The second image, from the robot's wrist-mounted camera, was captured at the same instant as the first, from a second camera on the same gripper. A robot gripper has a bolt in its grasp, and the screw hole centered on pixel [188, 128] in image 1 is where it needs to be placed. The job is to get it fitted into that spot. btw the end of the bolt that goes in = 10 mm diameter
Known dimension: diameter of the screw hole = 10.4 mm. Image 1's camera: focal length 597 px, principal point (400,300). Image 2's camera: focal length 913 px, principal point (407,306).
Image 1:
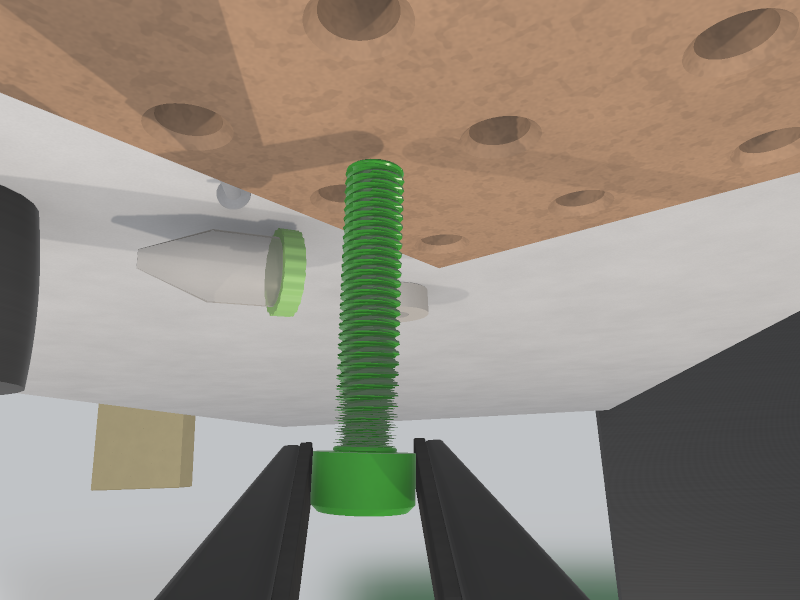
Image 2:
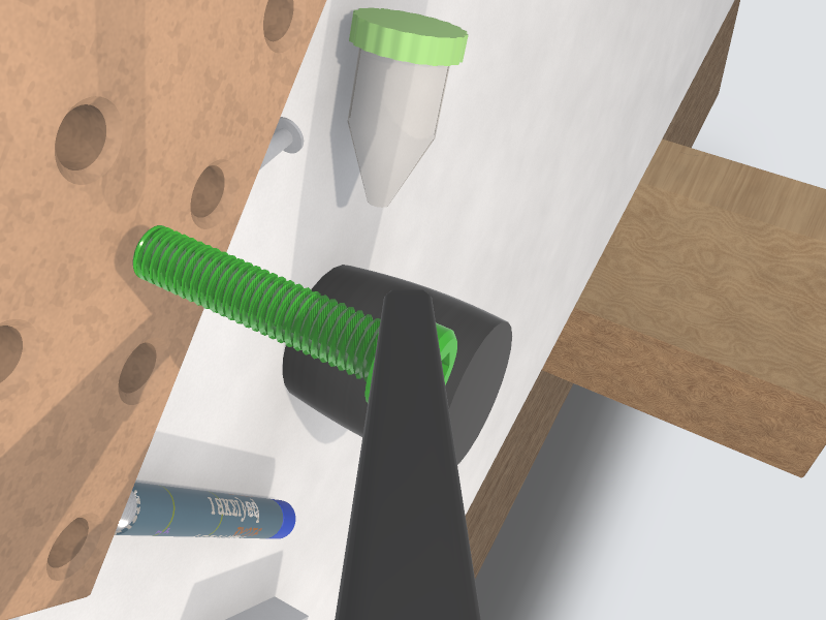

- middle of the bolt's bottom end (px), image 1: (375,171)
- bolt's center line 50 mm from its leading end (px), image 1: (363,482)
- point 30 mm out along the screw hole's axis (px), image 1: (177,311)
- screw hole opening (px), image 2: (144,371)
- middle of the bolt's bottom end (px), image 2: (150,251)
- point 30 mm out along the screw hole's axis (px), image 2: (273,435)
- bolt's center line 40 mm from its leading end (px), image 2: (357,343)
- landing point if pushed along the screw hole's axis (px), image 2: (126,241)
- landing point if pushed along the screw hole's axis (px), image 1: (374,143)

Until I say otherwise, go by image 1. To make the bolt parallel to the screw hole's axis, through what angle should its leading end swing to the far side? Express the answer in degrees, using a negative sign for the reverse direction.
3

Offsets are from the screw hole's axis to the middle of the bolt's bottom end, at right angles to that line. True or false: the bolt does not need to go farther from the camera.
True

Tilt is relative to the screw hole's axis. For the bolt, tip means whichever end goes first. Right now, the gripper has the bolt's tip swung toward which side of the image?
Right

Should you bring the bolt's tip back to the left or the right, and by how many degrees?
The left, 3°

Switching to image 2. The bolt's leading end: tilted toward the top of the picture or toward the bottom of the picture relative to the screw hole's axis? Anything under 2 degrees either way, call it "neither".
neither
